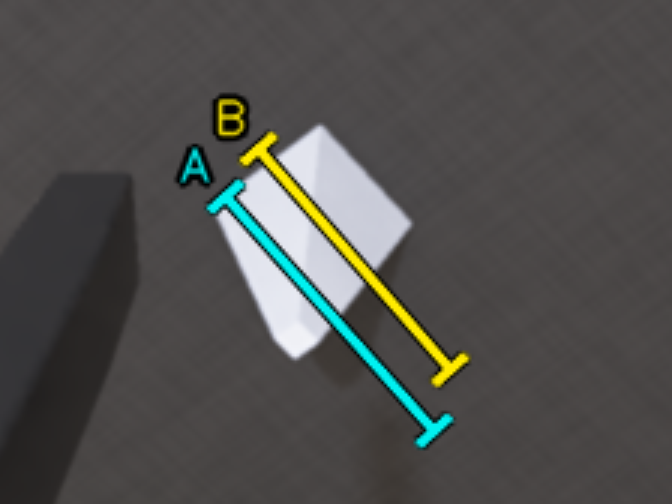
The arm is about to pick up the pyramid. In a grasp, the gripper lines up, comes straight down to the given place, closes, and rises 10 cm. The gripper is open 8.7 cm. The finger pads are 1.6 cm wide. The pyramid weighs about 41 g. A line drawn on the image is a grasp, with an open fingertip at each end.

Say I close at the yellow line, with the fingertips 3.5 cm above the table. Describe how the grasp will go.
It's held firmly, and lifts cleanly.
